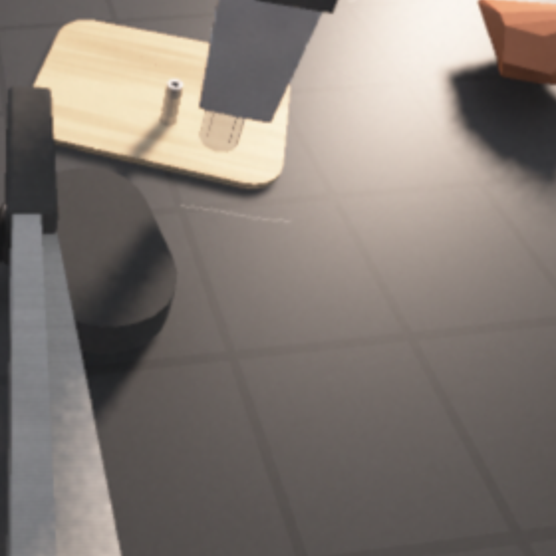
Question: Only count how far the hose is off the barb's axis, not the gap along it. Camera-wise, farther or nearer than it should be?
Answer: Nearer

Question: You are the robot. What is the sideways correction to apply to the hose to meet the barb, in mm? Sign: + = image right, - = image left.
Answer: -15 mm

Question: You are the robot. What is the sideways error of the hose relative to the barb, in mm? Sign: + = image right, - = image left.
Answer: +15 mm
